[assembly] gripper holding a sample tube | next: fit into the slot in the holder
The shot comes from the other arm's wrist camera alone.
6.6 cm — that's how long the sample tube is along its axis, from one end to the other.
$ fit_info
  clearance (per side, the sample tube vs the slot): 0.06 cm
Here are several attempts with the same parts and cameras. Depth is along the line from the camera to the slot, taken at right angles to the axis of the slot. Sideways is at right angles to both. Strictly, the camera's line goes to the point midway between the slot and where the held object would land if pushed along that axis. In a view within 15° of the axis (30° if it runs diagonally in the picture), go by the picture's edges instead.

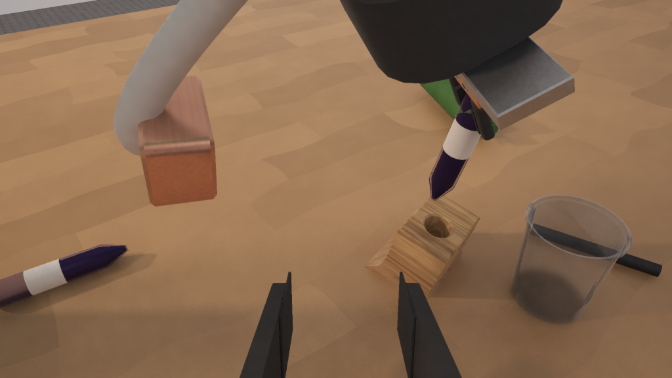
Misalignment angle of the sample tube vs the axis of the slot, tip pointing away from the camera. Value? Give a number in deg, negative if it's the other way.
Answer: 0
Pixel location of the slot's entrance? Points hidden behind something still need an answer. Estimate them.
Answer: (438, 225)
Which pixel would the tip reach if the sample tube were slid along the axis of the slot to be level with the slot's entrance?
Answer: (429, 207)

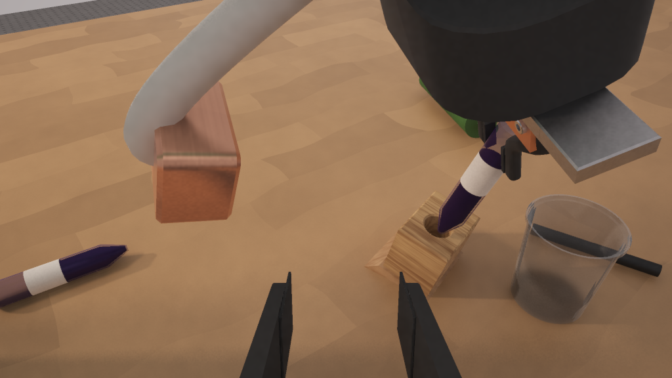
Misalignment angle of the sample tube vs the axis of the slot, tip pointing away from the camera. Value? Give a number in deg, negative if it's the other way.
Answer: -5
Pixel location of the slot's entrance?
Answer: (438, 225)
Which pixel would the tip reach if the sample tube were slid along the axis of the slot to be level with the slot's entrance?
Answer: (439, 233)

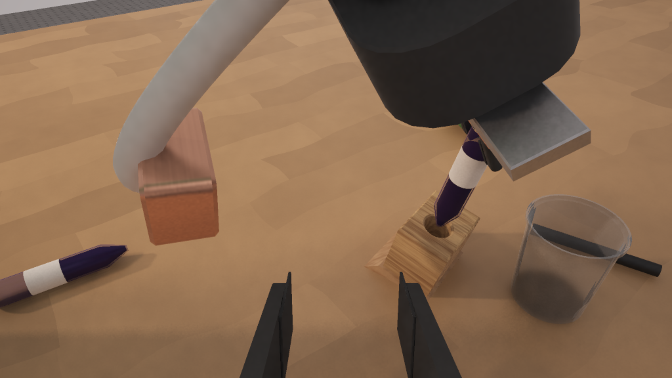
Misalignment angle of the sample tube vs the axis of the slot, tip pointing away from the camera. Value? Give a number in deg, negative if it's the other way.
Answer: 0
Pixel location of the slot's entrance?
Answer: (438, 225)
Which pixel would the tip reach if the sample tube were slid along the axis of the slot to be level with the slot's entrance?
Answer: (438, 225)

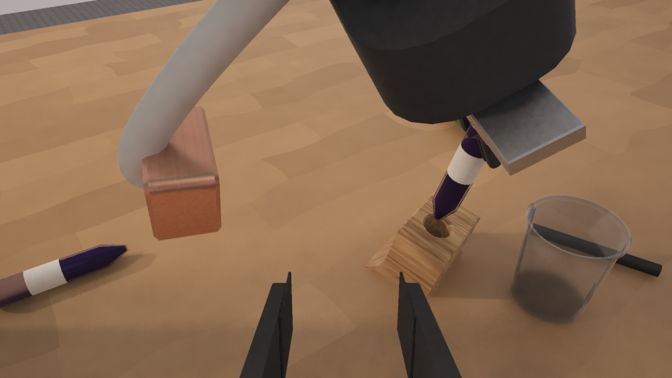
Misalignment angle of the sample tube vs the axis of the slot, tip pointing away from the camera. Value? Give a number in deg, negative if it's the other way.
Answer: 2
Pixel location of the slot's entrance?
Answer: (438, 225)
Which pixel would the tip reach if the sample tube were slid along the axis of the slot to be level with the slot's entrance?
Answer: (436, 218)

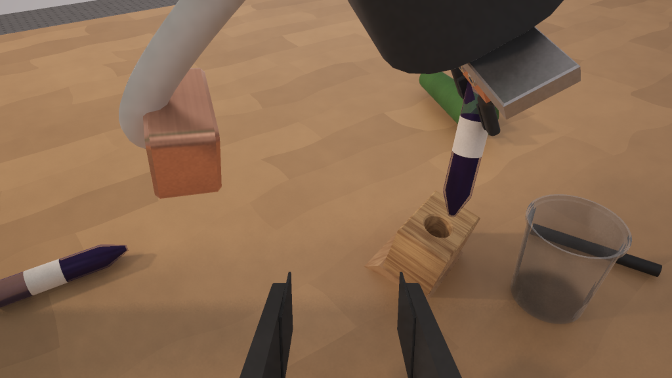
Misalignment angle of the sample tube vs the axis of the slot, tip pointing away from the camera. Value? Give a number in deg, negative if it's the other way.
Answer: -15
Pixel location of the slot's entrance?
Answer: (438, 225)
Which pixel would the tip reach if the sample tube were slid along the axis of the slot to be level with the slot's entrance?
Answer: (443, 231)

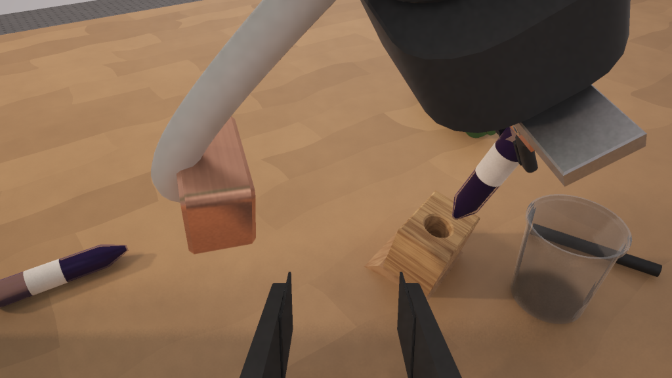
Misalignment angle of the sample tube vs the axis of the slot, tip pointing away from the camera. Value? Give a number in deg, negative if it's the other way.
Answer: 1
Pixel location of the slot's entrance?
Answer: (438, 225)
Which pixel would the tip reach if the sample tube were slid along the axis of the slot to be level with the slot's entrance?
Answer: (451, 223)

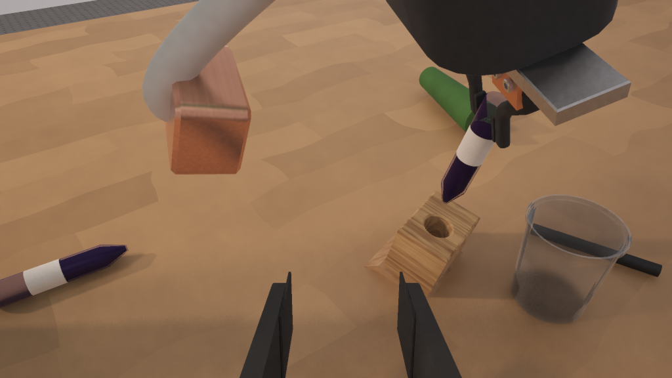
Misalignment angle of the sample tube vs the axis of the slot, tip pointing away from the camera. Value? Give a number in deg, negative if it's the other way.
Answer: 1
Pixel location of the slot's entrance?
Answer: (438, 225)
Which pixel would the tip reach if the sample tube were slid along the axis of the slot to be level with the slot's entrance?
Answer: (443, 204)

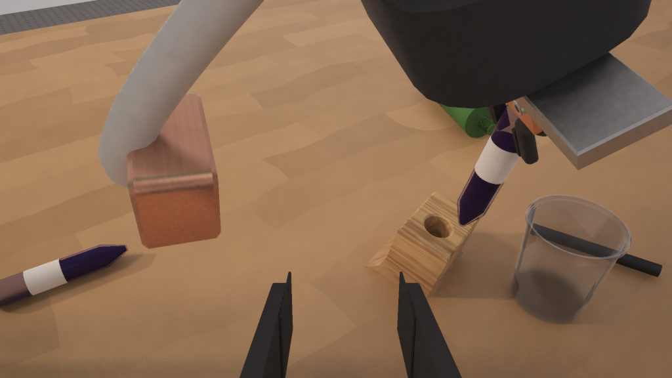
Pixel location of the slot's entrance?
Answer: (438, 225)
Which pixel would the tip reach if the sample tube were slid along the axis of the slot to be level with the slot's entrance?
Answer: (449, 246)
